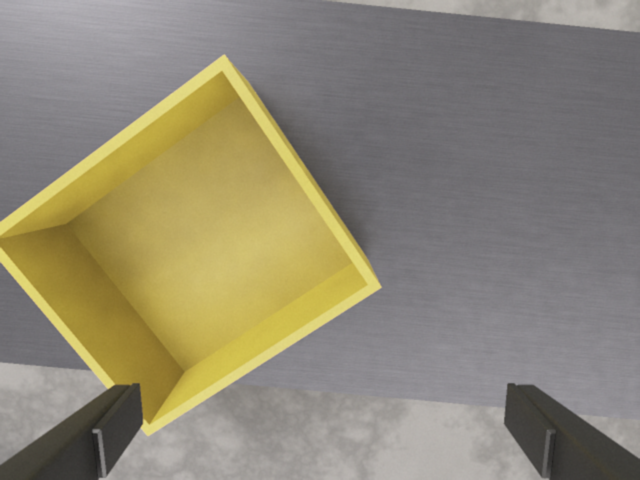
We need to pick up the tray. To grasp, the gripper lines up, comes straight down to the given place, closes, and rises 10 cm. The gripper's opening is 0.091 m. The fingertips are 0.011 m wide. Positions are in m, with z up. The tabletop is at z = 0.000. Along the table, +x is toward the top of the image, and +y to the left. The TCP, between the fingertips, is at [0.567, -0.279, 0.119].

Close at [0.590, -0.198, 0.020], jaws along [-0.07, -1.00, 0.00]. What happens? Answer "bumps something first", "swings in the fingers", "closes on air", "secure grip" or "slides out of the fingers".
bumps something first
